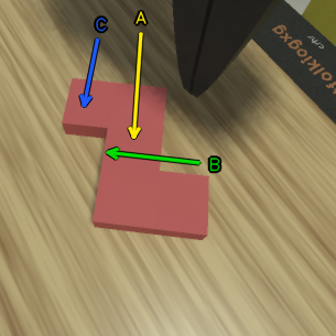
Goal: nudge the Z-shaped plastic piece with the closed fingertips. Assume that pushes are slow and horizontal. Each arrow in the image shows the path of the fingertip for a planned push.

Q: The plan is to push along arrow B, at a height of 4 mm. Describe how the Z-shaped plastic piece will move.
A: It slides along with almost no turn.
